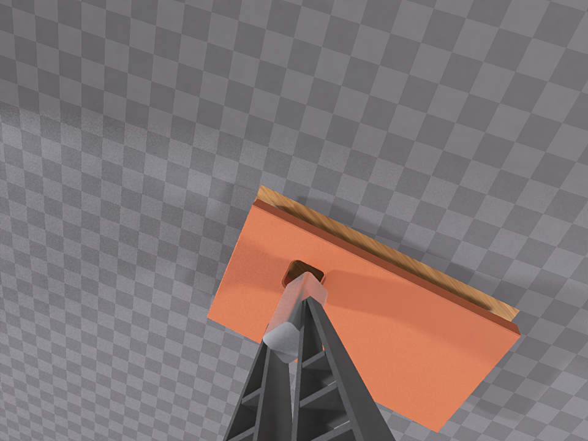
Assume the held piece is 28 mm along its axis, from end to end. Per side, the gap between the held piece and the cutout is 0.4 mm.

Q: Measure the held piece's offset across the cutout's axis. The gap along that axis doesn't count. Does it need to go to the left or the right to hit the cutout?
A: left
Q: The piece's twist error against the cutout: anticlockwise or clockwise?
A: The twist error is clockwise.
